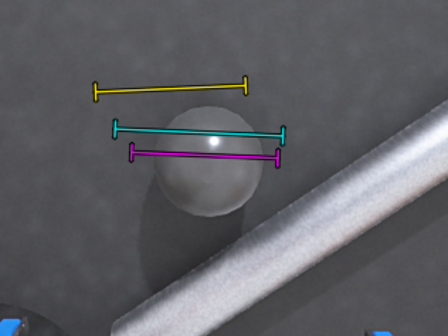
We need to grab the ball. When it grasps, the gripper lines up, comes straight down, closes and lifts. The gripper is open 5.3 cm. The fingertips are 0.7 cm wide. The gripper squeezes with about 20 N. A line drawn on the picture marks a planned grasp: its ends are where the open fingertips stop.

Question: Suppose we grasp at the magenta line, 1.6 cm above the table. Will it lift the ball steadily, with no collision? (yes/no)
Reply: yes
